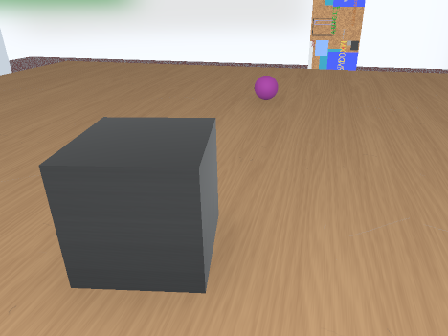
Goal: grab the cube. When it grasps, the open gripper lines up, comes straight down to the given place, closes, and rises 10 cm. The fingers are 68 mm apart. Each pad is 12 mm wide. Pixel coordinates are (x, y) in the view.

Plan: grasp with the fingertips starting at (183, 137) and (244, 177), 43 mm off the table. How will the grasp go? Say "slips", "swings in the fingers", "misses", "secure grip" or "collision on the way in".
slips
